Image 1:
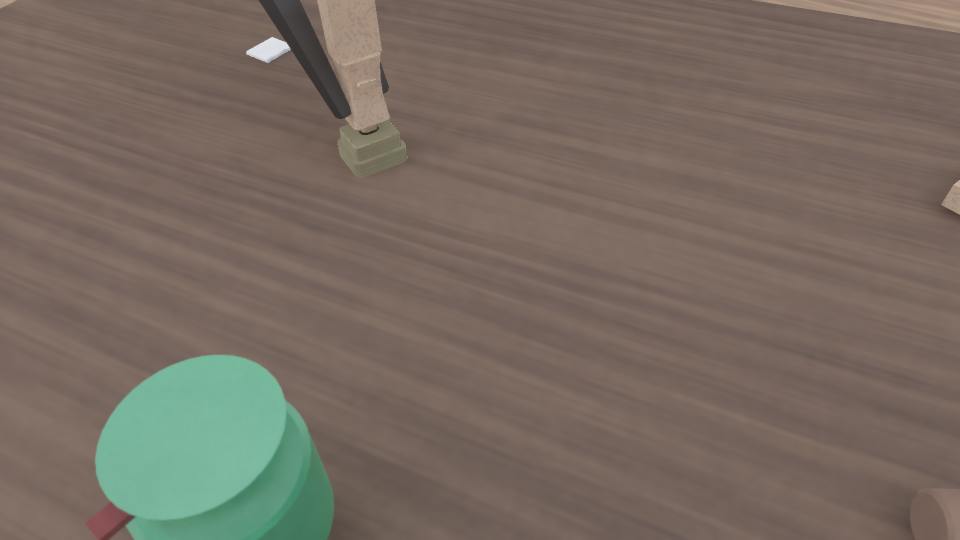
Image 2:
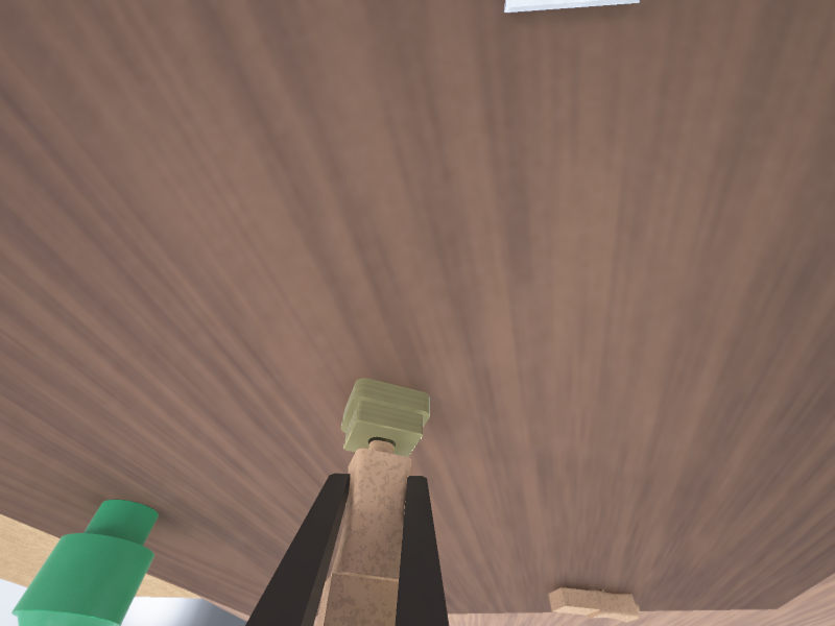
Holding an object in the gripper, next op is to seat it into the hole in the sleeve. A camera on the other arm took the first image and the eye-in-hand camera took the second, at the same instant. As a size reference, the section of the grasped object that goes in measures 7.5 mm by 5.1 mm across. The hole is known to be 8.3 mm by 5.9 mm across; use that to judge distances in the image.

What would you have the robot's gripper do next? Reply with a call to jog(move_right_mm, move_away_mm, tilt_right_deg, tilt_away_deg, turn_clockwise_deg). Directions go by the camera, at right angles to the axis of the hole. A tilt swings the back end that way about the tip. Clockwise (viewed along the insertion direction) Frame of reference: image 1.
jog(0.0, 0.0, 0, 0, 0)
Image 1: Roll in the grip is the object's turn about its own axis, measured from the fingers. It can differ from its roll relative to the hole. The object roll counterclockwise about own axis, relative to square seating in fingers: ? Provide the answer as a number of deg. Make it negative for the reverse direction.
-20
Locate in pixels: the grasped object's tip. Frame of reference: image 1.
(368, 128)
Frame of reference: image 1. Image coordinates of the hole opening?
(368, 129)
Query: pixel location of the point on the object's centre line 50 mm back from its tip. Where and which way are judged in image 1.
(348, 13)
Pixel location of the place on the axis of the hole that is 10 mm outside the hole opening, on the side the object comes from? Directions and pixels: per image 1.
(365, 109)
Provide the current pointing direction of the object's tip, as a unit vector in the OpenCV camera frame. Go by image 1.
[0.03, 0.69, 0.73]
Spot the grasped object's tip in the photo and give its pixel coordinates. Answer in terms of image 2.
(381, 445)
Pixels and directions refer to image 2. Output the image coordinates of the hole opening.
(381, 443)
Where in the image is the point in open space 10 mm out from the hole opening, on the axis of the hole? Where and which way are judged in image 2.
(378, 475)
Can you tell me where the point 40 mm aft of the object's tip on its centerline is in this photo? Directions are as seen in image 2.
(363, 612)
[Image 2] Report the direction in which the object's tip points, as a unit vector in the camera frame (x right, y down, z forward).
[0.03, -0.66, 0.75]
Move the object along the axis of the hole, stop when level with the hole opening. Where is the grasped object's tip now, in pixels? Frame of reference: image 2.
(381, 443)
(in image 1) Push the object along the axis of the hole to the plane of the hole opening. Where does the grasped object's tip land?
(368, 129)
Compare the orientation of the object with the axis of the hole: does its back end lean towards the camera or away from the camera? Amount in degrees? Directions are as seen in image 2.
0°
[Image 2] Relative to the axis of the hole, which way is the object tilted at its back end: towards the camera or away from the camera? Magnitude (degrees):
0°
